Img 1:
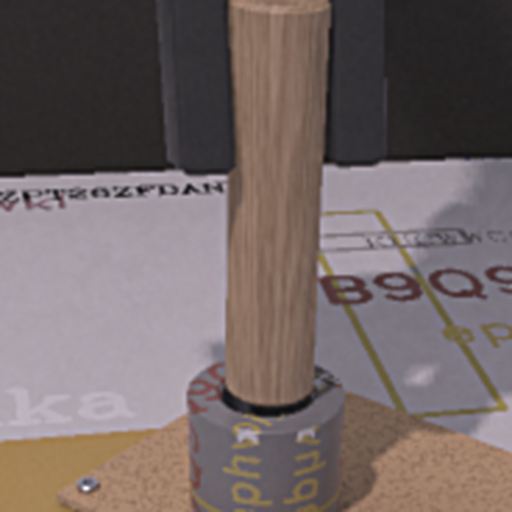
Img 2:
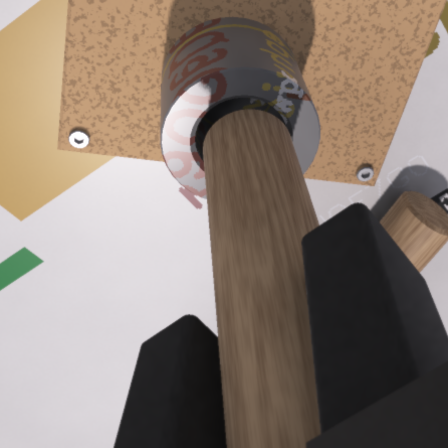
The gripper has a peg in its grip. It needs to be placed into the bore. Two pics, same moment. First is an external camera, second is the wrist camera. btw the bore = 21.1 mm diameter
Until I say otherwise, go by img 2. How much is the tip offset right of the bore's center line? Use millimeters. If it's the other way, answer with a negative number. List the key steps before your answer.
Tip at (247, 146), bore at (242, 141)
Gap along the axis ≈ 1.5 mm
Pushed straight in, it lands at (246, 142)
Its miss has a component of 4.0 px right
Scale that way ≈ 4.41 px/mm
Offset = 4.0 / 4.41 = 0.9 mm
Final answer: 0.9
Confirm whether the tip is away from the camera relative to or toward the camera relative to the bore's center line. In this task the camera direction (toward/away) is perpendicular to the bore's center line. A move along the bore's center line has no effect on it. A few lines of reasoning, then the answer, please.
Img 2: tip at (247, 146), bore at (242, 141)
Img 1: tip at (269, 387), bore at (266, 391)
Let g be the gap along the axis, d the offset away from img 2's camera, and s the offset to the right in img 2
s ≈ 0.9 mm
In img 2 it looks 1.3 mm out along the axis: 0.54 g + 0.84 d - 0.01 s = 1.3
In img 1 it looks 0.9 mm out along the axis: 0.87 g - 0.47 d - 0.13 s = 0.9
Solving: g = 1.5 mm, d = 0.6 mm
Final answer: Away
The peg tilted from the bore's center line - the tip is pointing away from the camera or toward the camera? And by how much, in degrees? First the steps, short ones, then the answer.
If it were straight, the peg would be seen about 33° from end-on
It's seen about 31° from end-on
Its back end leans 33 - 31 = 2° toward the camera, so its tip points away from the camera
Final answer: Away, 2°
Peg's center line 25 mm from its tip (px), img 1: (272, 284)
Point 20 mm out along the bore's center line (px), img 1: (267, 311)
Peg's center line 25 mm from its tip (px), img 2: (260, 212)
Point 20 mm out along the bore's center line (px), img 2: (252, 194)
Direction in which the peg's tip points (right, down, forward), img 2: [-0.16, -0.51, 0.84]
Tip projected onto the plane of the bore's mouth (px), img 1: (269, 393)
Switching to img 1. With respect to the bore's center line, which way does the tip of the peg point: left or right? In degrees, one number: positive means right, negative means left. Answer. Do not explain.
0
